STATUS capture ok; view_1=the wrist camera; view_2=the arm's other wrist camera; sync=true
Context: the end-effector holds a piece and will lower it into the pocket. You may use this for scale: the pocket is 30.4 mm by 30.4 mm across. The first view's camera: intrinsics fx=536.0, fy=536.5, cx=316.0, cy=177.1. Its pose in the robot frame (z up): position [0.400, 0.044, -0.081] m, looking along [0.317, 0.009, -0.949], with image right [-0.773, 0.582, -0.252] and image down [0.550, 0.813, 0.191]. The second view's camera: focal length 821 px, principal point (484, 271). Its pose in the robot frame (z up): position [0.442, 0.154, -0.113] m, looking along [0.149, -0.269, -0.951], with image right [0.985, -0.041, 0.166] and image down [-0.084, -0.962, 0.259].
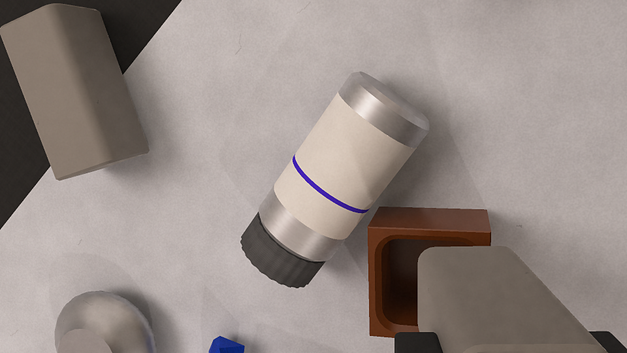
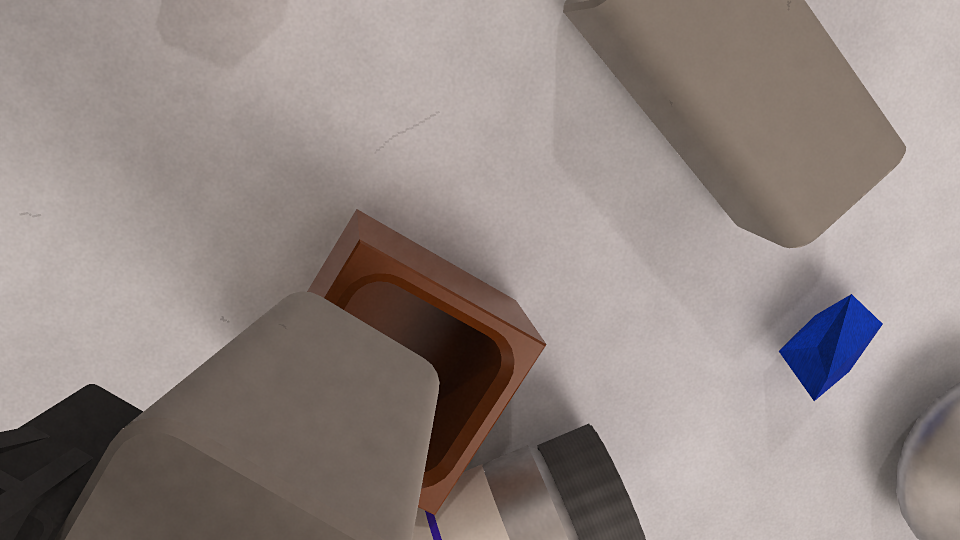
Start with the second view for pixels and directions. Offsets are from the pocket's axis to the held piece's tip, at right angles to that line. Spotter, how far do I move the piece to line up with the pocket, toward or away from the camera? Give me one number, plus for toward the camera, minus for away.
-3.5 mm
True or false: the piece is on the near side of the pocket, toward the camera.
True
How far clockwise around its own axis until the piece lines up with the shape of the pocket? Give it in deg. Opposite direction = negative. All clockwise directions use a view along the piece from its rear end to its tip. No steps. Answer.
0.0
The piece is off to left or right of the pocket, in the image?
Left
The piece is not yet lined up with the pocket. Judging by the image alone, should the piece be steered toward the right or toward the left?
Toward the right
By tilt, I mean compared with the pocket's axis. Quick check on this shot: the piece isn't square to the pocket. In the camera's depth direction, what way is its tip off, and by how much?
Away from the camera, 6.2°
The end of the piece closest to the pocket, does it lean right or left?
It leans right.
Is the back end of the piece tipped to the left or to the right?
left
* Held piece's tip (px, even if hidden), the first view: (466, 291)
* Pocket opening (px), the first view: (427, 286)
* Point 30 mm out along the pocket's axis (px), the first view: (421, 328)
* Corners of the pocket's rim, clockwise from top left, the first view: (380, 239), (476, 244), (474, 333), (381, 325)
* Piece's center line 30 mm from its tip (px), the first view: (492, 340)
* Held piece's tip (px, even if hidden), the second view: (327, 400)
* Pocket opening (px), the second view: (399, 385)
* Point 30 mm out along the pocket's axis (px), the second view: (413, 467)
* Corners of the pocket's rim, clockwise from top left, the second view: (368, 272), (515, 353), (427, 489), (279, 418)
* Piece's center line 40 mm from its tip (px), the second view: (260, 513)
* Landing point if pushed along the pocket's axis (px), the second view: (328, 373)
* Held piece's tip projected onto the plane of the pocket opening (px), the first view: (465, 277)
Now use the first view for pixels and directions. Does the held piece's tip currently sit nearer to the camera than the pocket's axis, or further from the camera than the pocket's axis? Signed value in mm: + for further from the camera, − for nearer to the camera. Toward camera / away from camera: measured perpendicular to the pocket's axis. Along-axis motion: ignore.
-4.4
